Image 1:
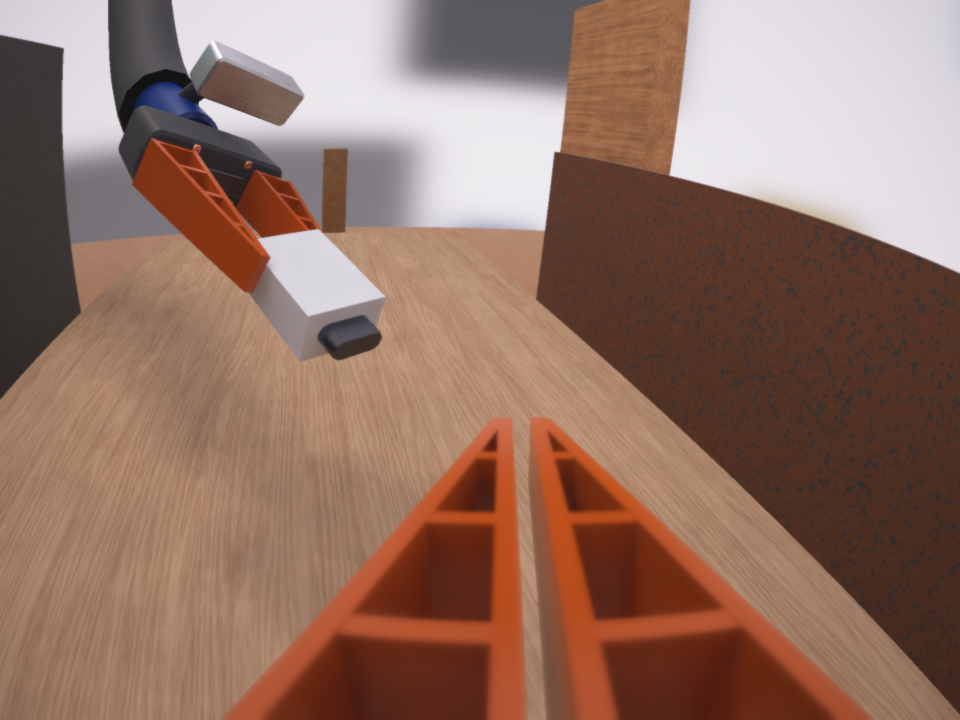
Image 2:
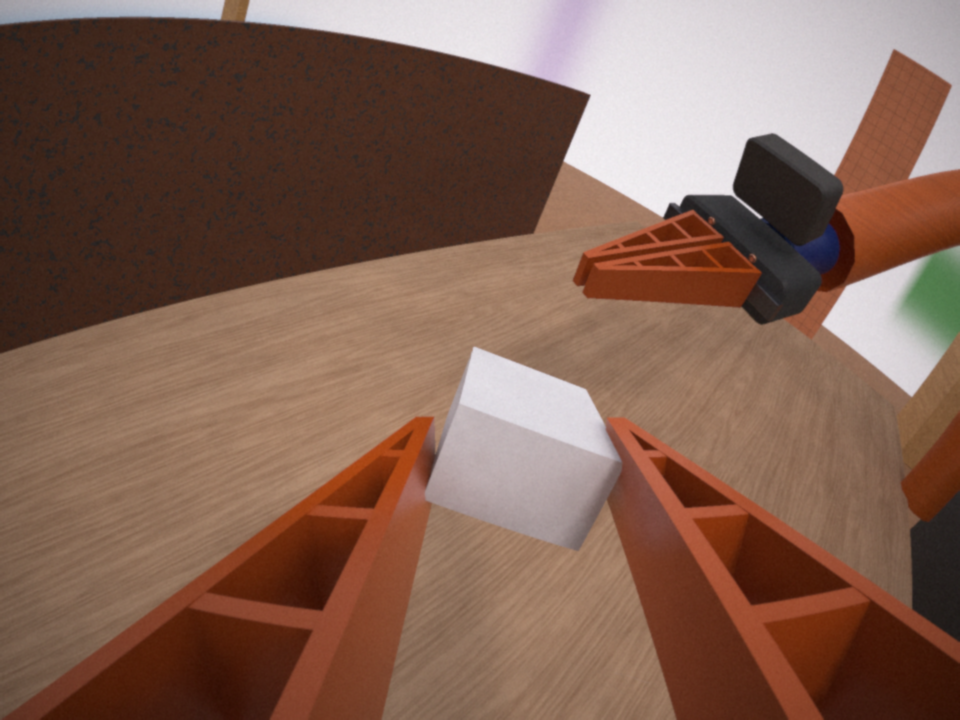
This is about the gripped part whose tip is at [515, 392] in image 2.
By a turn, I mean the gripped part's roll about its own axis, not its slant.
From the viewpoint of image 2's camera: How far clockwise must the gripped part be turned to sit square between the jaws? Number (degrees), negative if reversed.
-21
